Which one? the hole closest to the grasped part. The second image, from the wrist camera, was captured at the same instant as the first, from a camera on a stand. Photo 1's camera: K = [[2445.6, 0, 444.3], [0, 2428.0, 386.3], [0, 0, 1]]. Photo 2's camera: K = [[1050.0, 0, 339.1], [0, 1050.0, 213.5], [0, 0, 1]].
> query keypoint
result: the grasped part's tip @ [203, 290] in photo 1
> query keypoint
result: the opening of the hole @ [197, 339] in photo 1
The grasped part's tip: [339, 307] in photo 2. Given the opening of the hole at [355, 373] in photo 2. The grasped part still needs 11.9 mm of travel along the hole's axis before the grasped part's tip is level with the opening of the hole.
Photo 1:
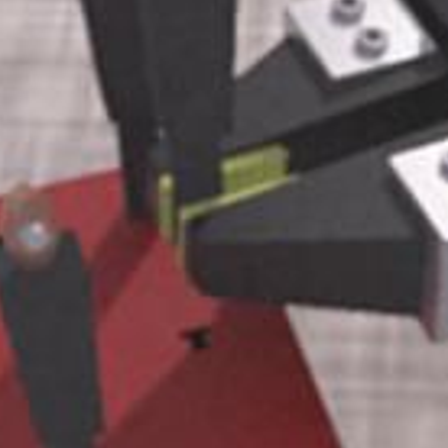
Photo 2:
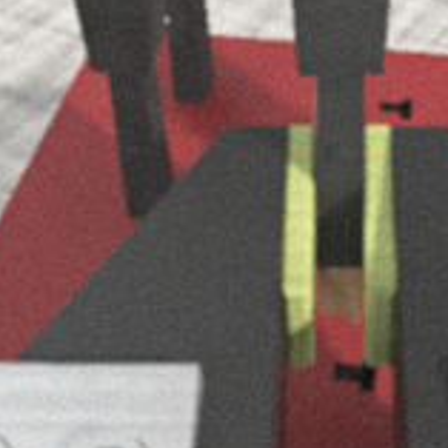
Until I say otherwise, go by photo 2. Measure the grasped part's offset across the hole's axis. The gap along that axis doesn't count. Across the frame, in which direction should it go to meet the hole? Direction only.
right
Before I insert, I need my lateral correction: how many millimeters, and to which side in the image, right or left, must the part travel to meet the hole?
1.7 mm, right
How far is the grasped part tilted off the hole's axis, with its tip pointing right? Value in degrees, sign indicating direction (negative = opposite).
1
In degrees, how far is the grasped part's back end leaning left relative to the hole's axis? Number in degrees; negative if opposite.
1
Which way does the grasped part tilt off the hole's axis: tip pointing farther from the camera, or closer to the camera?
Farther
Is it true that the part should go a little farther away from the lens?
Yes
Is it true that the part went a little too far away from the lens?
No
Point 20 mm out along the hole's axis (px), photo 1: [185, 246]
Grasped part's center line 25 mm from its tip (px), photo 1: [196, 164]
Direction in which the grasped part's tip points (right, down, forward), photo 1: [-0.04, 0.65, 0.76]
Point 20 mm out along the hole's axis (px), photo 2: [359, 239]
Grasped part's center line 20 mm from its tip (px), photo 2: [339, 155]
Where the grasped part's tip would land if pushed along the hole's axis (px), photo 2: [338, 383]
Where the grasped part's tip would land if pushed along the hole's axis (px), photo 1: [209, 344]
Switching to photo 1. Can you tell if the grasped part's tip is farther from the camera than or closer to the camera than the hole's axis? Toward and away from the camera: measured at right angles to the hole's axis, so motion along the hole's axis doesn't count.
Closer
